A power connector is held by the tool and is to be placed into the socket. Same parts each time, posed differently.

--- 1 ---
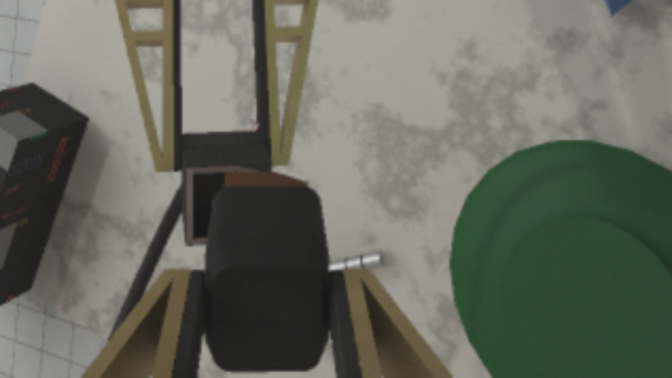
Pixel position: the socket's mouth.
[229, 203]

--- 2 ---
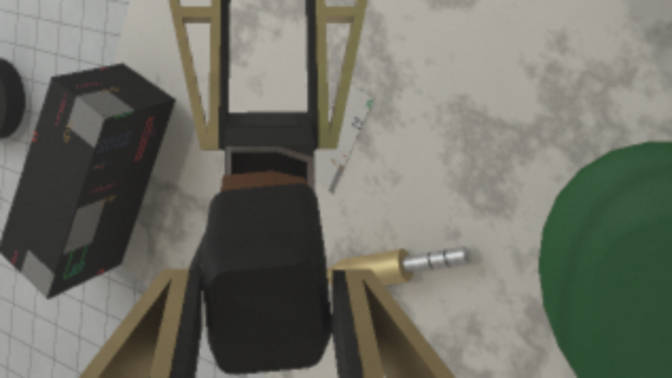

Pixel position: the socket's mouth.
[269, 185]

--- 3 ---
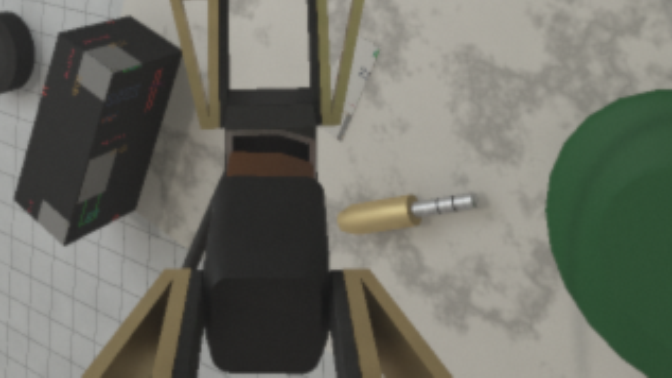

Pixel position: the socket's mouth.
[271, 167]

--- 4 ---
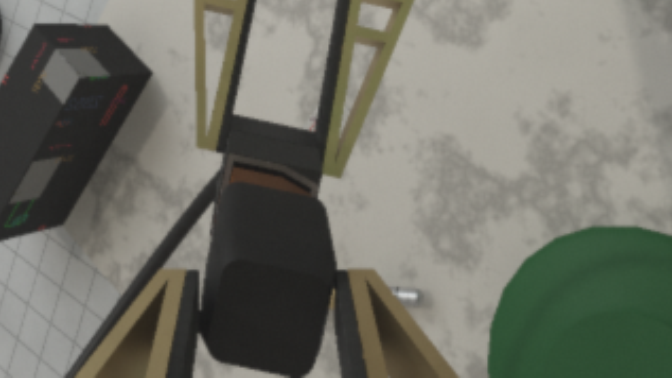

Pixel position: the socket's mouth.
[266, 204]

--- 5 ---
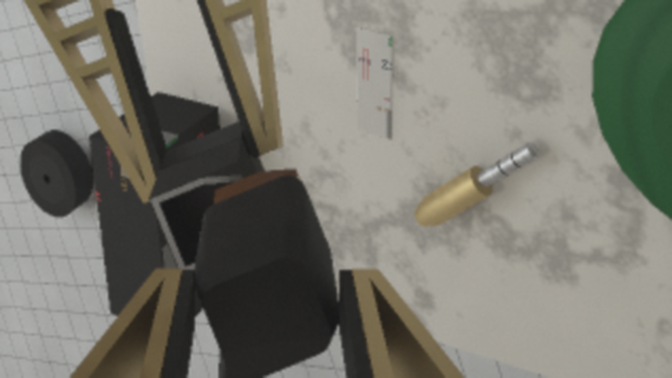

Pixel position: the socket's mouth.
[209, 219]

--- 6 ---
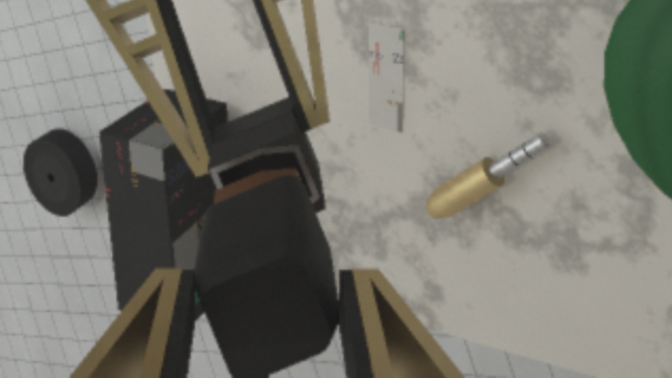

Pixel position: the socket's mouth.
[266, 188]

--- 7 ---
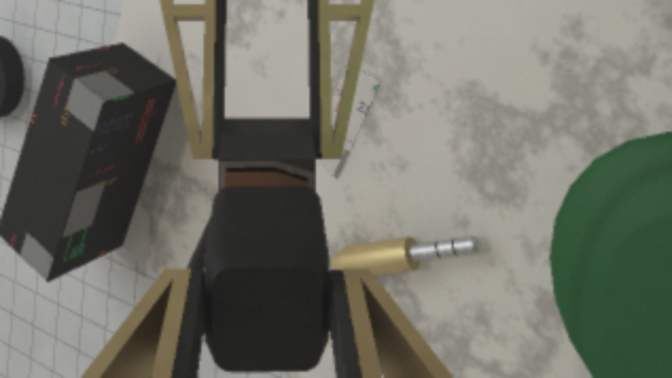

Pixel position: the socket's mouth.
[267, 202]

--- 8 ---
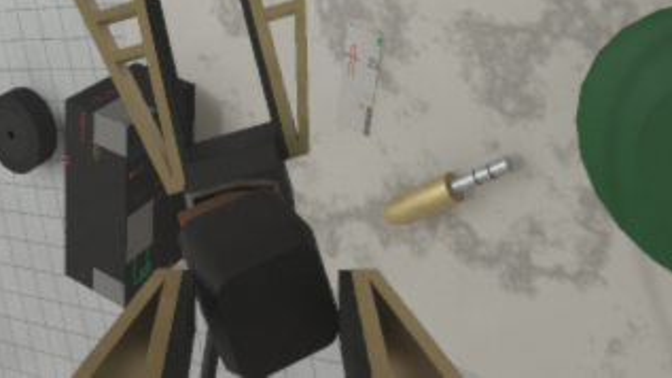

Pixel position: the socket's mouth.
[240, 220]
